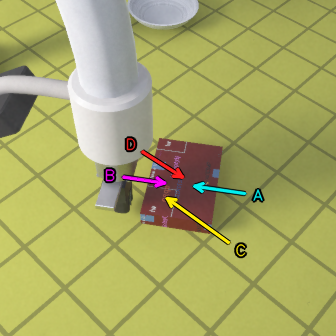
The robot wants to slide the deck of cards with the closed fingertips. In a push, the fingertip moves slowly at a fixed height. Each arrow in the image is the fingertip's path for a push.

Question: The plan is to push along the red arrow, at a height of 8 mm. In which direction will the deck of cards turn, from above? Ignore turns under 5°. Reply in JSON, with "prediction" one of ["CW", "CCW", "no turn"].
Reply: {"prediction": "CW"}
